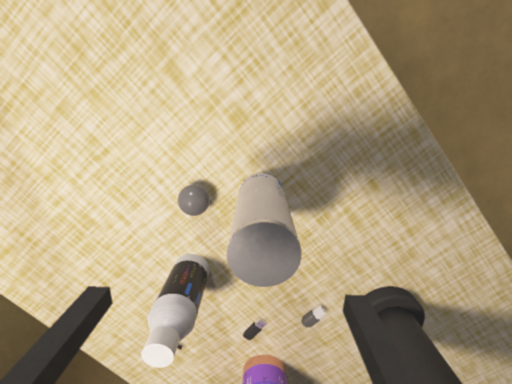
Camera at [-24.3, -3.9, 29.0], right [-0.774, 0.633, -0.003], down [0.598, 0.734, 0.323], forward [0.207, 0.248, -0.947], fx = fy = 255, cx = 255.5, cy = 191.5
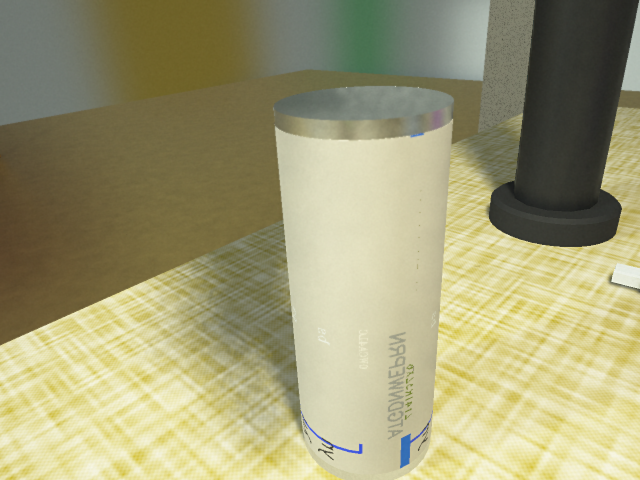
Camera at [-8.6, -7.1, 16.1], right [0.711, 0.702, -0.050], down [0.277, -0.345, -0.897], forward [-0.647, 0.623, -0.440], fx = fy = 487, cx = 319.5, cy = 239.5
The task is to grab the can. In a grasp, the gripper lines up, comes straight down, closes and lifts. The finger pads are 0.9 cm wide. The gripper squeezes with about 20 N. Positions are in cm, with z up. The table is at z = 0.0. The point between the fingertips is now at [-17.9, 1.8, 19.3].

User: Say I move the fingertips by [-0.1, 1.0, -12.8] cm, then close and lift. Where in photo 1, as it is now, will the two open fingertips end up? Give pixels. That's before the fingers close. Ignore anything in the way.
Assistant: [193, 205] and [306, 209]

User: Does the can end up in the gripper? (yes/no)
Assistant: yes

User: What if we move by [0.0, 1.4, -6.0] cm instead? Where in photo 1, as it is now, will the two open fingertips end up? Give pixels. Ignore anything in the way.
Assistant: [174, 246] and [326, 251]

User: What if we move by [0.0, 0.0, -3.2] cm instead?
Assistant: [142, 255] and [325, 261]

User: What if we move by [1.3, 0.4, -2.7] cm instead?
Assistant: [128, 277] and [313, 283]

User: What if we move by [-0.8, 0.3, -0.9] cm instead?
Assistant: [138, 275] and [354, 283]

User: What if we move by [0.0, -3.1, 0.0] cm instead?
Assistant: [56, 248] and [303, 256]

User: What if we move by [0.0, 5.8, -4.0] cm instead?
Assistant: [211, 306] and [371, 311]

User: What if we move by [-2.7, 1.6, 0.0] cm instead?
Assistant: [178, 285] and [411, 293]
